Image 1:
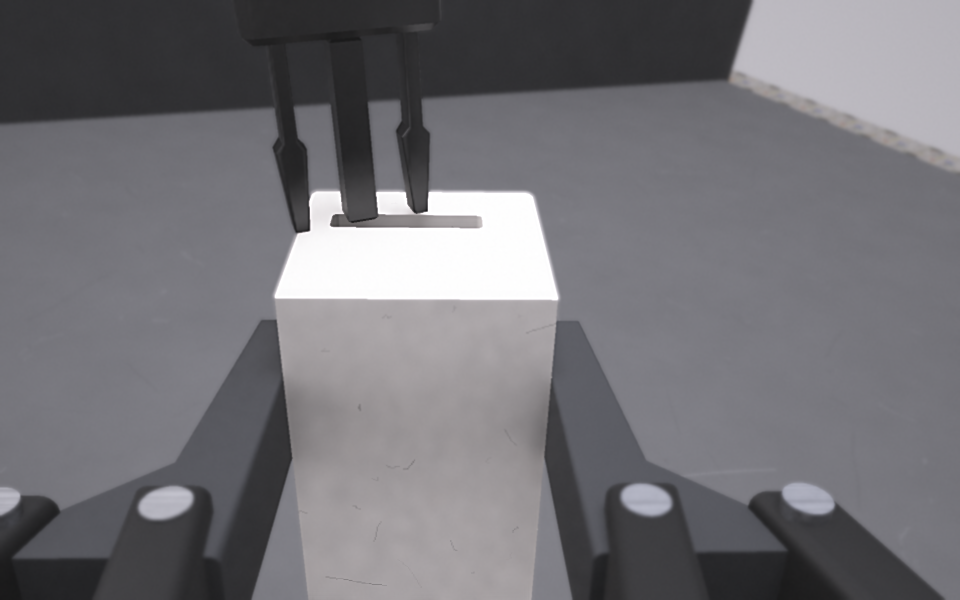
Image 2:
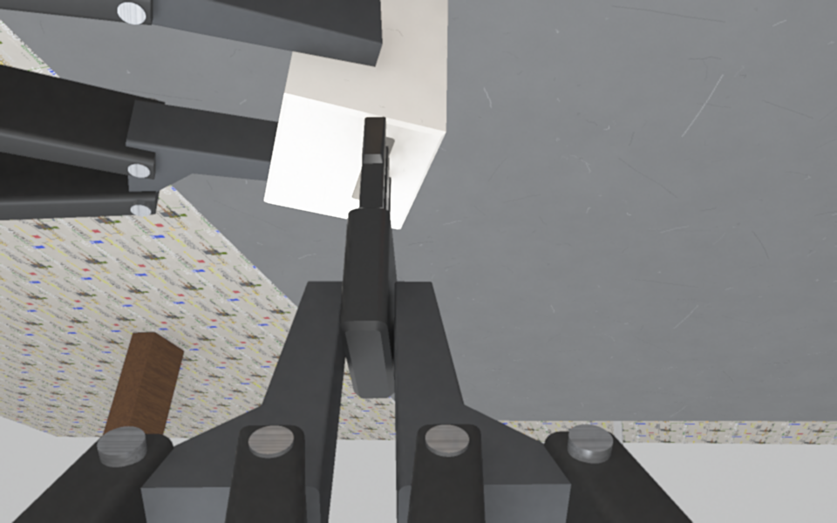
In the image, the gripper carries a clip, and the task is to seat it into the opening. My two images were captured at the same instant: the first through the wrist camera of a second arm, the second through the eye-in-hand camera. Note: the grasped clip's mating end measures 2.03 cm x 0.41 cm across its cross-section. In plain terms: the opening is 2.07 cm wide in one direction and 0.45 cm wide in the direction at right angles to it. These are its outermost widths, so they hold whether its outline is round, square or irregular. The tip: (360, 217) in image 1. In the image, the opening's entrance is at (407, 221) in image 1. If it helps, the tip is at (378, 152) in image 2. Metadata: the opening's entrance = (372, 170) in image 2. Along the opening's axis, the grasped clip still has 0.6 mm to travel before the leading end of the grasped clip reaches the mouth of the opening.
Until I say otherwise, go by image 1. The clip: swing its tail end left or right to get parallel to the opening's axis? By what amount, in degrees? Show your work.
Tip at (360, 217)
20 mm back along its center line: (345, 67)
If it were straight, that would be at (353, 68)
The difference has a component of 8.1 px left
At about 8.17 px/mm, that's 8.1 / 8.17 = 1.0 mm
Its tail end leans asin(1.0 / 20) = 3° that way, so its tip points right
Answer: 3° right

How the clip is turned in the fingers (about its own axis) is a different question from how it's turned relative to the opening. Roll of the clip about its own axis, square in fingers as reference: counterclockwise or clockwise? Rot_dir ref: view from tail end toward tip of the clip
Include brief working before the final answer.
Across its tip, its midline runs from (293, 228) to (424, 206)
Square in the fingers, that would run from (292, 226) to (425, 208)
So it's rolled about 4° counterclockwise
Answer: Counterclockwise

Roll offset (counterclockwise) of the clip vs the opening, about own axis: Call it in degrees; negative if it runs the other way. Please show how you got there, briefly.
Across its tip, its midline runs from (293, 228) to (424, 206)
Matched to the opening, that would run from (293, 219) to (427, 214)
So it's rolled about 19° counterclockwise
Answer: +19

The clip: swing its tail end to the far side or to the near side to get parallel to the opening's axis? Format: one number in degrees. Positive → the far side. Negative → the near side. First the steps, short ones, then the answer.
Tip at (360, 217)
20 mm back along its center line: (345, 67)
If it were straight, that would be at (353, 68)
The difference has a component of 0.9 px to the far side
At about 2.03 px/mm, that's 0.9 / 2.03 = 0.4 mm
Its tail end leans asin(0.4 / 20) = 1° that way, so its tip points to the near side
Answer: -1
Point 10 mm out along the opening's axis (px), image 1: (406, 151)
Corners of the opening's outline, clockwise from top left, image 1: (332, 213), (482, 215), (483, 228), (328, 227)
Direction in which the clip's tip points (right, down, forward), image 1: [0.02, 0.88, 0.48]
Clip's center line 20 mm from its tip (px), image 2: (375, 231)
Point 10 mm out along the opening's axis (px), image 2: (368, 208)
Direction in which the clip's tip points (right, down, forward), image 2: [0.00, -0.80, 0.60]
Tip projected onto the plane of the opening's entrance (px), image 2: (378, 149)
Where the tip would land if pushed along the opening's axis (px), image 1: (360, 221)
